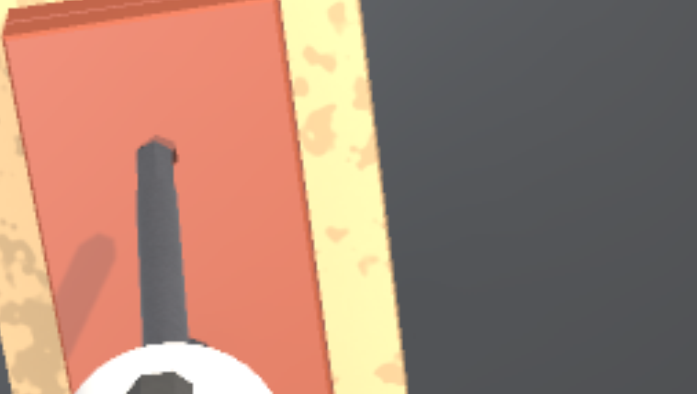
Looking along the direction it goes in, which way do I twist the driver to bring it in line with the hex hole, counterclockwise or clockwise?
Twist it 8° counterclockwise.

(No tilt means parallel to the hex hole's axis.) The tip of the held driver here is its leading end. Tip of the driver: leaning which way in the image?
Left

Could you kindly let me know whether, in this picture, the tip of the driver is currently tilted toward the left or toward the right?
The tip is tilted toward the left.

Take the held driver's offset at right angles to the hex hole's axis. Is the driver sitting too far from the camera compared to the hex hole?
No

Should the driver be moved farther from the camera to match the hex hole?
Yes
